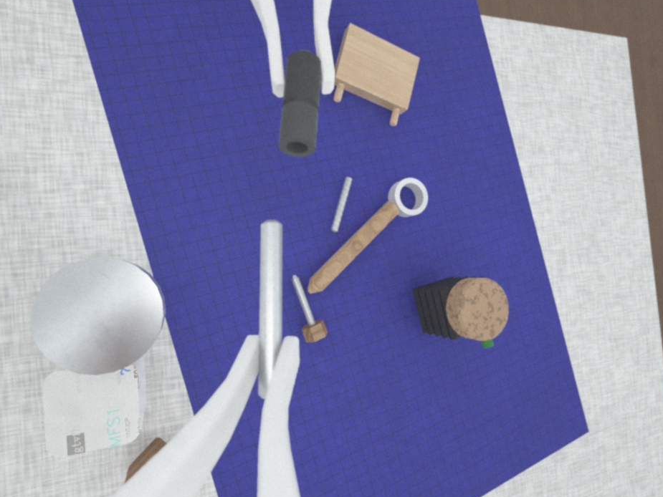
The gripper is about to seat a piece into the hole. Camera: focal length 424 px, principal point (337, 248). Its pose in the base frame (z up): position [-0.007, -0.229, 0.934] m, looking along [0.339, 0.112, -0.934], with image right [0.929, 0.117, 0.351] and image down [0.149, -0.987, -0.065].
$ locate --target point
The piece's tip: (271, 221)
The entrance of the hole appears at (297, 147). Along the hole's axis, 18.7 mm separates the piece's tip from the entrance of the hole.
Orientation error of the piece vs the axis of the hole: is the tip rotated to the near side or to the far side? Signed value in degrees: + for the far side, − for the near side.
-3
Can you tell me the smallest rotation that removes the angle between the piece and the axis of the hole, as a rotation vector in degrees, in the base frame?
[-2, -1, -5]
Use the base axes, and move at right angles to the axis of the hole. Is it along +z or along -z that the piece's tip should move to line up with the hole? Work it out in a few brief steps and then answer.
Move right ≈ 4.6 mm, along [0.98, 0.04, 0.21]
Move to the far side ≈ -5.6 mm, along [0.22, -0.18, -0.96]
z: 4.6 × 0.21 + -5.6 × -0.96 = 6.3 mm
Answer: +z
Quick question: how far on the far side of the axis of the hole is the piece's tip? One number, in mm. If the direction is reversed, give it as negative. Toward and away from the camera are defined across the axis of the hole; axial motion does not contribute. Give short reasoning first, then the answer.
Tip at (271, 221), hole at (297, 147)
Gap along the axis ≈ 18.7 mm
Pushed straight in, it lands at (278, 156)
Its miss has a component of 10.6 px to the far side
Scale that way ≈ 1.9 px/mm
Offset = 10.6 / 1.9 = 5.6 mm
Answer: 5.6
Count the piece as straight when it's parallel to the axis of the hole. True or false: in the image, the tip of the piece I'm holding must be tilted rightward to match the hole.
True
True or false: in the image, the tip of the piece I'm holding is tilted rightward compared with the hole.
False
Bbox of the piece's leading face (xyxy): [264, 219, 278, 223]
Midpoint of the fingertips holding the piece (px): (274, 345)
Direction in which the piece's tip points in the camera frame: [-0.03, -0.97, 0.23]
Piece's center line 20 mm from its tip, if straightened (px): (264, 299)
